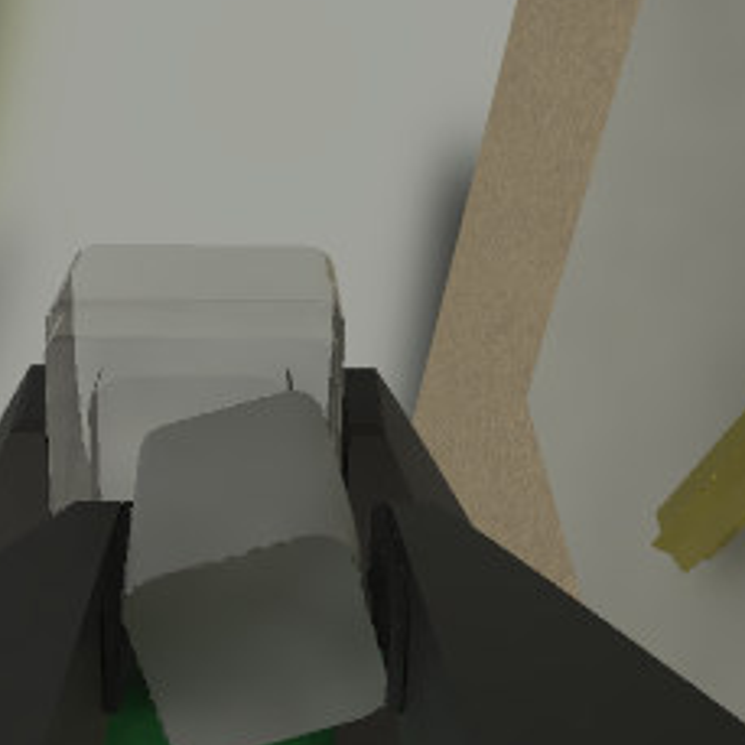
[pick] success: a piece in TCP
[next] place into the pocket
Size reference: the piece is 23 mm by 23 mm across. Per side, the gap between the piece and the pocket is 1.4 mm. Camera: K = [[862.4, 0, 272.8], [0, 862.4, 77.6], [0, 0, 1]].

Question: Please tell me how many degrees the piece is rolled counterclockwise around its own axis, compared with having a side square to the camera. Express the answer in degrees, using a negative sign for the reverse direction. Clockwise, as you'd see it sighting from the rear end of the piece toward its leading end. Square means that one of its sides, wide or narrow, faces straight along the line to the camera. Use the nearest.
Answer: 12

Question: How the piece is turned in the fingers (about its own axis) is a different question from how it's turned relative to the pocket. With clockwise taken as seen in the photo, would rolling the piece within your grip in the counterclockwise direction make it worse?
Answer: Yes

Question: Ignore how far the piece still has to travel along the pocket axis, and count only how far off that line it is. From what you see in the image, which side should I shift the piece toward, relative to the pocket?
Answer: The left

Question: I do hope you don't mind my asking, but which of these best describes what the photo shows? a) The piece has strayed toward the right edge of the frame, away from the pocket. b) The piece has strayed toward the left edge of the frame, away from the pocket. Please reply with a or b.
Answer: a

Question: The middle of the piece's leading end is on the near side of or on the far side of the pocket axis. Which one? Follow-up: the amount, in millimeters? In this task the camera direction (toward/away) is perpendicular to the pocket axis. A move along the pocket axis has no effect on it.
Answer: 0 mm

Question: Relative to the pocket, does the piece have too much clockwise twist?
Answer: No.

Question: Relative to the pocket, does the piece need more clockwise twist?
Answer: Yes.

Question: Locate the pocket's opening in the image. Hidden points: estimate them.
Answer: (191, 466)

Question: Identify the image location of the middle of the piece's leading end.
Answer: (248, 485)

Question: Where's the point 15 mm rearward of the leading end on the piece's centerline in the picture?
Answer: (254, 582)

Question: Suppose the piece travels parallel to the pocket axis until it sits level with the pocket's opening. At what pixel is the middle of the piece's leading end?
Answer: (248, 471)
